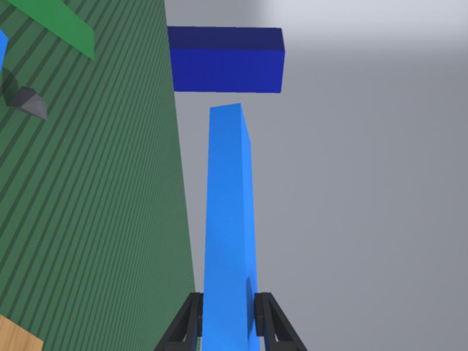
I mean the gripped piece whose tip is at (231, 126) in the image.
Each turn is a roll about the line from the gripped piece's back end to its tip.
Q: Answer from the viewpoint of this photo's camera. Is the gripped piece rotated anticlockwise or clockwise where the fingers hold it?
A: Anticlockwise
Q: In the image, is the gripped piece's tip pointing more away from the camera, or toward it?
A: Away
